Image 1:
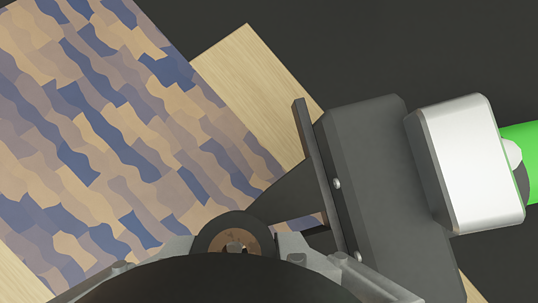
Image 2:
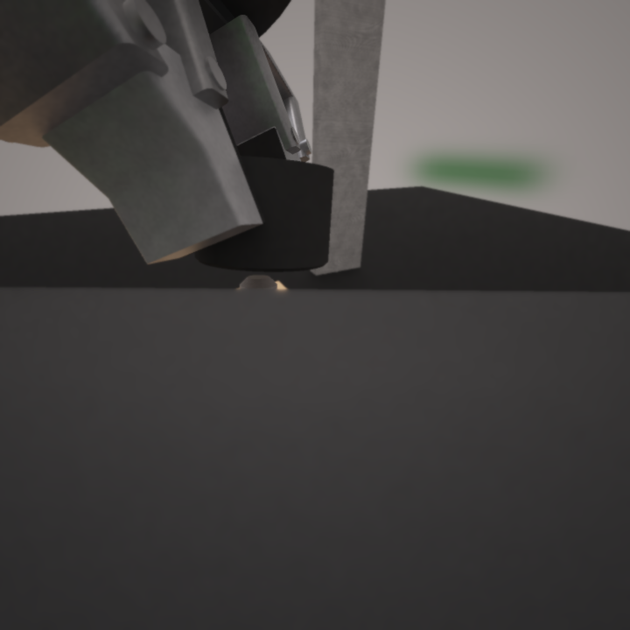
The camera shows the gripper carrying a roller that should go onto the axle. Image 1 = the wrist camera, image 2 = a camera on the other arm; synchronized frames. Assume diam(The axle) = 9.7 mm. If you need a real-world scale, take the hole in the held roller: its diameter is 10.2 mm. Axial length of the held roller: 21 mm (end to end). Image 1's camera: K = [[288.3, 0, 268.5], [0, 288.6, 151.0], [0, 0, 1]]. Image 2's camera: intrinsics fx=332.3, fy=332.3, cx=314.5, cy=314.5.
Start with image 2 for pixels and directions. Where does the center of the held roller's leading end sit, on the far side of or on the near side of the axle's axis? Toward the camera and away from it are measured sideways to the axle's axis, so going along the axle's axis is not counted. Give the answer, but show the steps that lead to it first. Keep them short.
Image 2: leading end at (263, 260), axle at (258, 276)
Image 1: leading end at (237, 246), axle at (230, 251)
Let g be the gap along the axis, d the offset away from image 2's camera, and s the offset to the right in image 2
s ≈ 1.5 mm
In image 2 it looks 3.9 mm out along the axis: 0.98 g + 0.18 d = 3.9
In image 1 it looks 2.1 mm across the axis (right is positive): -0.72 d - 0.7 s = 2.1
Solving: g = 4.8 mm, d = -4.4 mm
Answer: Near side
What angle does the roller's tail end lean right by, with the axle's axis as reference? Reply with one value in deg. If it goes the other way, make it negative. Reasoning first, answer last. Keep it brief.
Leading end at (263, 260)
20 mm back along its center line: (264, 171)
If it were straight, that would be at (260, 171)
The difference has a component of 3.6 px right
At about 4.49 px/mm, that's 3.6 / 4.49 = 0.8 mm
Its tail end leans asin(0.8 / 20) = 2° that way, so its leading end points left
Answer: 2
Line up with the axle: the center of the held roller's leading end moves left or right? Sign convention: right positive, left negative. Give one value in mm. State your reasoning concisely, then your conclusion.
Leading end at (263, 260), axle at (258, 276)
Gap along the axis ≈ 4.8 mm
Pushed straight on, it lands at (264, 280)
Its miss has a component of 5.9 px right
Scale that way ≈ 4.0 px/mm
Offset = 5.9 / 4.0 = 1.5 mm
Answer: -1.5
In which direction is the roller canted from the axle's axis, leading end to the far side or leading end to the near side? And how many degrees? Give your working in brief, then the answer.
If it were straight, the roller would be seen about 82° from end-on
It's seen about 81° from end-on
Its tail end leans 82 - 81 = 1° to the near side, so its leading end points to the far side
Answer: Far side, 1 deg
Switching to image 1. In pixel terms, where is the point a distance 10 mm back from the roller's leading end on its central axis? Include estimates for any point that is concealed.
(236, 250)
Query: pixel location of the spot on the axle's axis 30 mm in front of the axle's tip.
(223, 270)
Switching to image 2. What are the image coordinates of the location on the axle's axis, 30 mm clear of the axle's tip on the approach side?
(253, 149)
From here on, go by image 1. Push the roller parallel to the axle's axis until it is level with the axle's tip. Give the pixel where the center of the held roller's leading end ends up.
(238, 244)
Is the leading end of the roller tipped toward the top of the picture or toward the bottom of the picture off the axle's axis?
Down
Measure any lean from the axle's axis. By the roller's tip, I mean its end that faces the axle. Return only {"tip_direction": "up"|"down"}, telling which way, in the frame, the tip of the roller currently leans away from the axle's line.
{"tip_direction": "down"}
